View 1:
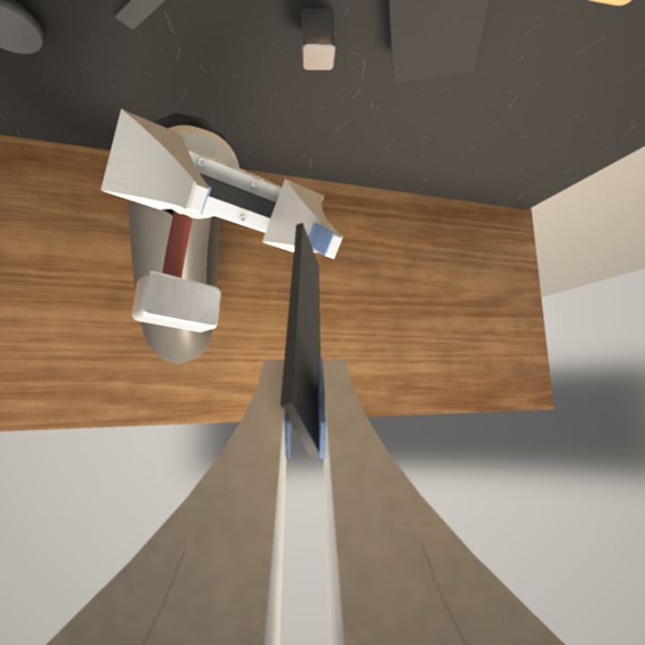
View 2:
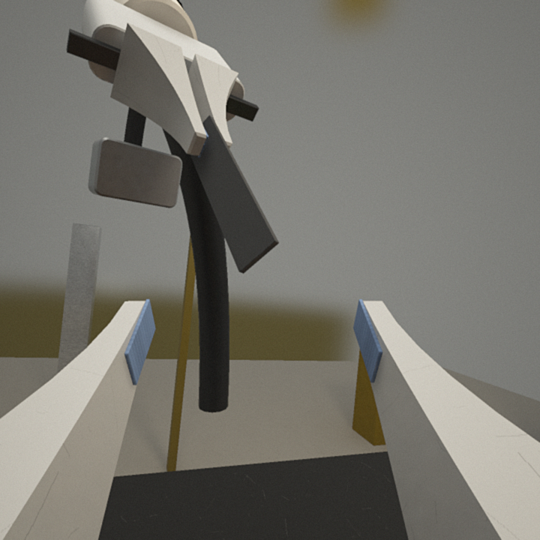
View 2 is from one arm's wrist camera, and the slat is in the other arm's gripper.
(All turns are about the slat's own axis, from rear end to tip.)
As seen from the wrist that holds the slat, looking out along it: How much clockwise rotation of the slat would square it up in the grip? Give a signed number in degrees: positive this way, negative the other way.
19.6
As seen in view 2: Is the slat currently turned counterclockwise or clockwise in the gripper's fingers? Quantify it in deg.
19.6 deg clockwise
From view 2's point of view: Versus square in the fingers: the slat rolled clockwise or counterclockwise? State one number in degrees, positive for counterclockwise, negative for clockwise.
-19.6
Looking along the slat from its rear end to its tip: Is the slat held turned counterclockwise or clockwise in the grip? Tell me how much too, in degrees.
19.6 deg counterclockwise
